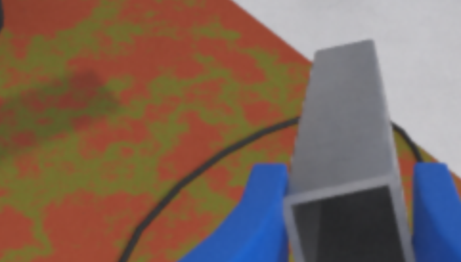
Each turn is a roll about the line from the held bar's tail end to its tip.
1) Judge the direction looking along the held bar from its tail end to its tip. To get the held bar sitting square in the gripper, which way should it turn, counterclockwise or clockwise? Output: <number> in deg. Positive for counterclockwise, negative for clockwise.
-12

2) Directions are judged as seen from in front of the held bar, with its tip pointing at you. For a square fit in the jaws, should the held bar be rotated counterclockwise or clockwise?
counterclockwise

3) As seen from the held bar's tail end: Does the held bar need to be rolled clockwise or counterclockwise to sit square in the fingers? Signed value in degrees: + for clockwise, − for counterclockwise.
12
